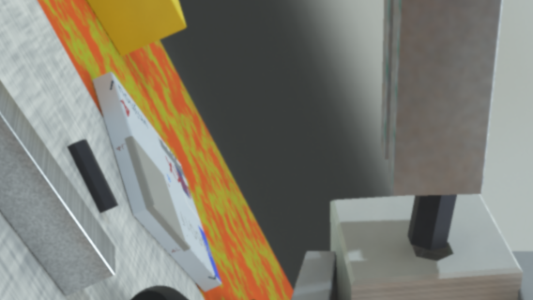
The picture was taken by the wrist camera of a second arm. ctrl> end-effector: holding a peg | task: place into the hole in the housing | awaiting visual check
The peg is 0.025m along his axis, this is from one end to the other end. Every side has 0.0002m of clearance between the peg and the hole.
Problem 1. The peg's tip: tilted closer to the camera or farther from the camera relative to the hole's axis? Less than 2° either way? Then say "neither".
closer

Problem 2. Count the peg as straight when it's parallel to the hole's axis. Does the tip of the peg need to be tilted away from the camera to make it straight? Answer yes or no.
yes

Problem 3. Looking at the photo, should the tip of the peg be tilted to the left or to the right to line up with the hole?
To the right.

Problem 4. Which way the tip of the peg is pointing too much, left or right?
It points too much to the left.

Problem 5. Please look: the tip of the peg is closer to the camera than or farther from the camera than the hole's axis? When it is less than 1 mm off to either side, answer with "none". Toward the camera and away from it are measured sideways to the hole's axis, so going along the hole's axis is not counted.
none

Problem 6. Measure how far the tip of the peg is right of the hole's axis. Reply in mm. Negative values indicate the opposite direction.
-1

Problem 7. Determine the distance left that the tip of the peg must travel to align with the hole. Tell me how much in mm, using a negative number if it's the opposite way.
-1

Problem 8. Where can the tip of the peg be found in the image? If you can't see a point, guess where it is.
(426, 241)

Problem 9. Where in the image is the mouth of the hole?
(432, 249)

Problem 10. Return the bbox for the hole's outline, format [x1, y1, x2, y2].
[412, 238, 453, 260]

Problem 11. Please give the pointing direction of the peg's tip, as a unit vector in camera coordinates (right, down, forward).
[-0.16, 0.89, 0.42]

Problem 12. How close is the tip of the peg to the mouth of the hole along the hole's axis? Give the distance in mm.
1 mm

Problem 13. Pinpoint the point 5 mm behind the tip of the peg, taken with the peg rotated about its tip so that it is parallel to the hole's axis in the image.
(428, 216)

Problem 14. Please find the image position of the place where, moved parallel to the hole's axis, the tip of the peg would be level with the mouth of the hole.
(426, 247)
